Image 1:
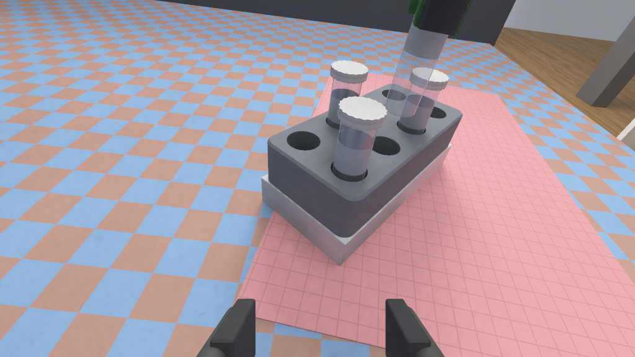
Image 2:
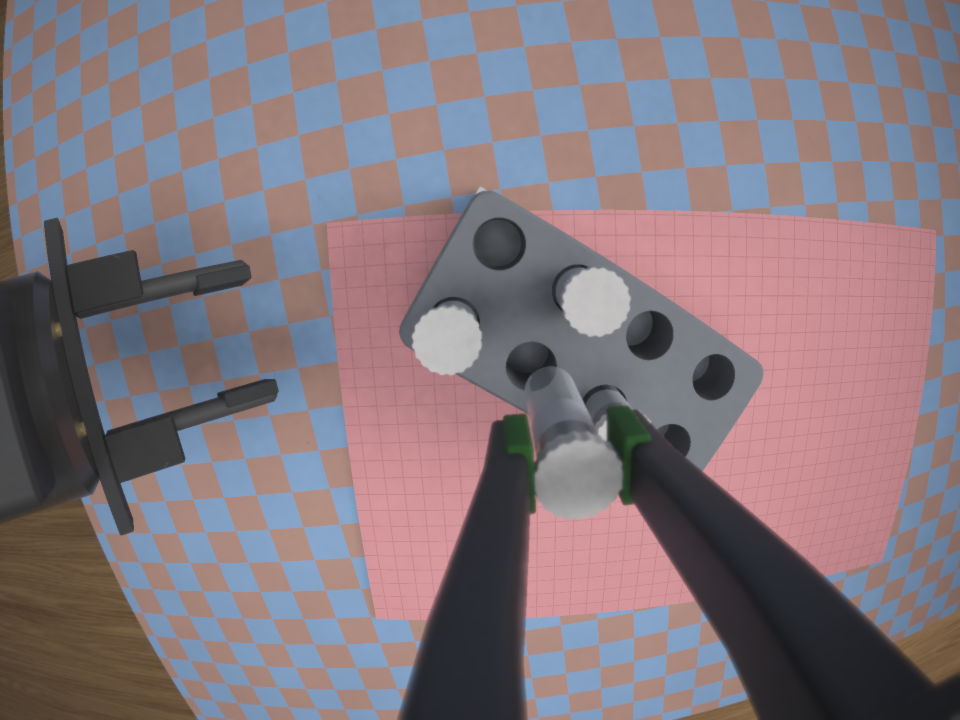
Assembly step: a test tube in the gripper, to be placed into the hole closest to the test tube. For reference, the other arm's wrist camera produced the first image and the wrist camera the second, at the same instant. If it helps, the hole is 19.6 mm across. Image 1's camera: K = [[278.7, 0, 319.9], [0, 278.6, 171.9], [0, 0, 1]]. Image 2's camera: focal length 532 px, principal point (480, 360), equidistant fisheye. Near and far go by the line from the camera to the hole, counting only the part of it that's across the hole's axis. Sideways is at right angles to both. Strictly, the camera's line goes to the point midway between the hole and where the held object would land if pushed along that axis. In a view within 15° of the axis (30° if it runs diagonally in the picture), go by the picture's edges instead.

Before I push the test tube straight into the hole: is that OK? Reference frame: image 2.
No. Swing the test tube's rear end 2.9° closer to the camera, pivoting on its tip. Shift the test tube 3.4 mm left and 4.1 mm closer to the camera. Then guide it straight in.
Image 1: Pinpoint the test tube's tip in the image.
(398, 110)
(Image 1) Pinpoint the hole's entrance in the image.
(384, 145)
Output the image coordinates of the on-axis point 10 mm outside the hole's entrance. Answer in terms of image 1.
(388, 131)
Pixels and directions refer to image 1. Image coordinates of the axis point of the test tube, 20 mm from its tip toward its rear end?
(412, 75)
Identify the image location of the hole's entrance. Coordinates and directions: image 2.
(531, 366)
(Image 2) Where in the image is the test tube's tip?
(549, 389)
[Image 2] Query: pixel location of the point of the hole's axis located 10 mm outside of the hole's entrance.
(533, 373)
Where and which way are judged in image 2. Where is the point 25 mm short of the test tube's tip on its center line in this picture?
(558, 417)
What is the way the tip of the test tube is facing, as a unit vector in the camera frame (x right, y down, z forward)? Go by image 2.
[0.01, -0.28, 0.96]
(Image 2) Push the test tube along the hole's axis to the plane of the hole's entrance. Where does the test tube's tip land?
(543, 373)
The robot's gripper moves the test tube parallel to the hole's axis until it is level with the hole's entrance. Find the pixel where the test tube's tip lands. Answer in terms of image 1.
(388, 142)
